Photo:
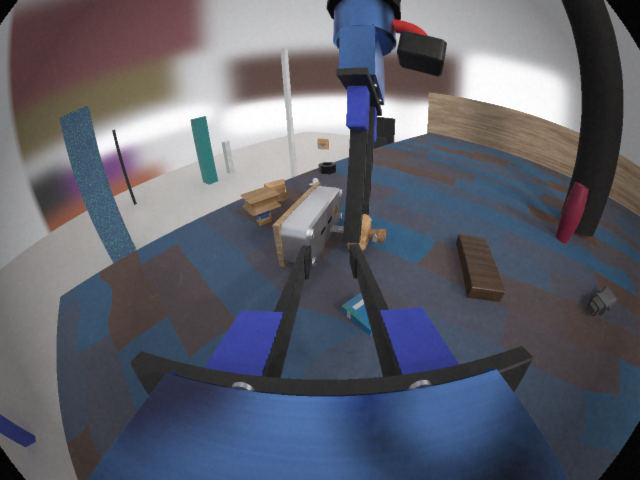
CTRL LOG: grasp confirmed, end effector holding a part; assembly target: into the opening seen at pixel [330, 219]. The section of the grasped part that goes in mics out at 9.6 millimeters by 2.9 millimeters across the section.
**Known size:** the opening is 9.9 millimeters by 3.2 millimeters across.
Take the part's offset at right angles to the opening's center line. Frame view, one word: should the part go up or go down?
up
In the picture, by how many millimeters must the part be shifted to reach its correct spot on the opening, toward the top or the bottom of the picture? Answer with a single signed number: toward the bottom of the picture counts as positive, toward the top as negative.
-6.8 mm
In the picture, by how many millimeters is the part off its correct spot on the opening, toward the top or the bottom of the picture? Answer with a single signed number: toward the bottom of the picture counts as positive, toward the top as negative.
+6.8 mm
